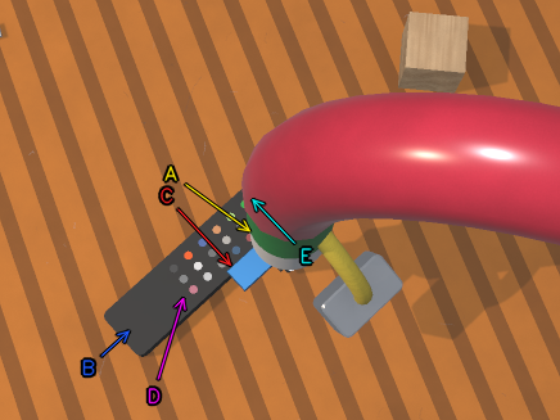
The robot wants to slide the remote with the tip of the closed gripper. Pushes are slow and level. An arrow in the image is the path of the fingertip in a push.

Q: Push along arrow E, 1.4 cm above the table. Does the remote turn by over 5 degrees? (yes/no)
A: yes
